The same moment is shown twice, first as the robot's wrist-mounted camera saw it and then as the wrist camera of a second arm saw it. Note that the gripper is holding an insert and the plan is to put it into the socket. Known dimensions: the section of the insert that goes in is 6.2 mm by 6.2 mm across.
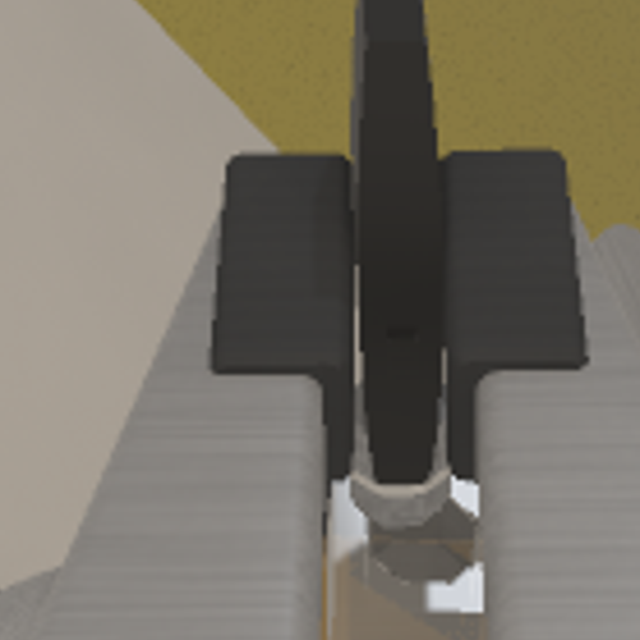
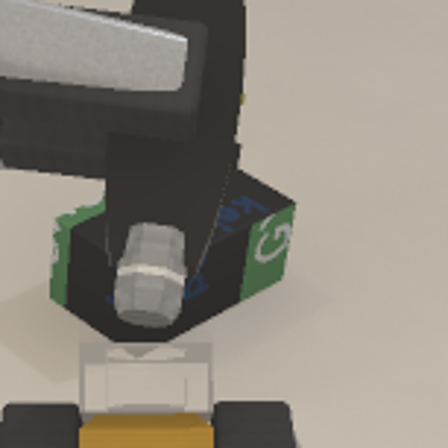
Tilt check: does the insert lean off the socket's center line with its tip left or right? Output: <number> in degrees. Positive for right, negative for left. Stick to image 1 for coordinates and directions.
7

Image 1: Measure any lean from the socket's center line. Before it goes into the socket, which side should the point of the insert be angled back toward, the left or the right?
It should be angled back toward the left.

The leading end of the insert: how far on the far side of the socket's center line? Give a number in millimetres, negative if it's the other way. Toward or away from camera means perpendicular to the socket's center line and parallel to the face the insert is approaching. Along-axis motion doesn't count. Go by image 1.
-0.3

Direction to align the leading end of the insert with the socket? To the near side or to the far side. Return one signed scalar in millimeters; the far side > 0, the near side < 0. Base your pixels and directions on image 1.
0.3

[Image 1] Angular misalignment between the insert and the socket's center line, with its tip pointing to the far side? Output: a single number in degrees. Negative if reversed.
-7

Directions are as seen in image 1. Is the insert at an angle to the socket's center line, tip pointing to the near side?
Yes

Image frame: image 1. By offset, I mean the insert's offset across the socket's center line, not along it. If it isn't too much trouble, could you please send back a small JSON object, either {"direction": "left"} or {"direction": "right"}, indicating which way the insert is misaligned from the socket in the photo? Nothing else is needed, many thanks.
{"direction": "left"}

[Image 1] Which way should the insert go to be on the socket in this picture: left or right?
right
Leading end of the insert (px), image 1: (400, 500)
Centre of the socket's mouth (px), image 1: (424, 536)
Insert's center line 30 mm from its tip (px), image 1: (394, 104)
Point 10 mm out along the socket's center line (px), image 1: (441, 435)
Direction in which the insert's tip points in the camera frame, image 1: [0.01, 0.81, 0.58]
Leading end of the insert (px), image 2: (145, 318)
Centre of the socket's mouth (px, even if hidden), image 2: (146, 353)
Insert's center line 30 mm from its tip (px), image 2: (187, 23)
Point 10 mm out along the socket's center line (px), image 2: (145, 245)
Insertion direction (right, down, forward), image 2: [0.01, 0.99, -0.12]
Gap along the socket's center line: 3.6 mm
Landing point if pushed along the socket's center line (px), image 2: (145, 356)
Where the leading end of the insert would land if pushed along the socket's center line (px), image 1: (395, 536)

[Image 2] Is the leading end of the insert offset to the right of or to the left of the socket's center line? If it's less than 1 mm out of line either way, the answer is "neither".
neither

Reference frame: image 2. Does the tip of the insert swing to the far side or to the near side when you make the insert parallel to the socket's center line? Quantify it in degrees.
Far side, 6°

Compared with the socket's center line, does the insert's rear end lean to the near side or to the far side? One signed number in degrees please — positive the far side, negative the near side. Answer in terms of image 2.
6
